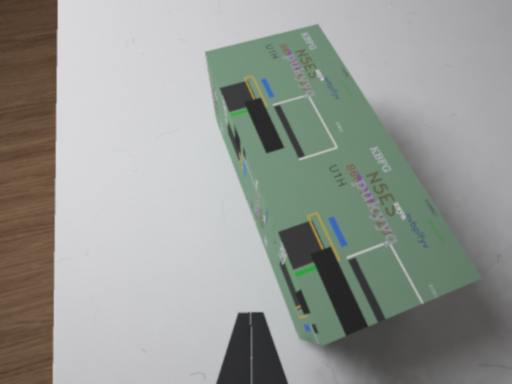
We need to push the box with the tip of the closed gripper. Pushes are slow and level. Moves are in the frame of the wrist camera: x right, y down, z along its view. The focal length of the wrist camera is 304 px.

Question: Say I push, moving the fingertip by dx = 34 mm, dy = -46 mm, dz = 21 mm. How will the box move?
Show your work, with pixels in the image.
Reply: The push goes from (250, 324) to (320, 212).
In the image, it goes mostly up.
The center of mass is at (308, 175). Projected to the push's height, it's at (314, 160).
The push's line passes right of the center of mass.
Pushing up, right of the center of mass, turns it counterclockwise.
Answer: It slides, and turns counterclockwise by about 20° (seen from above).
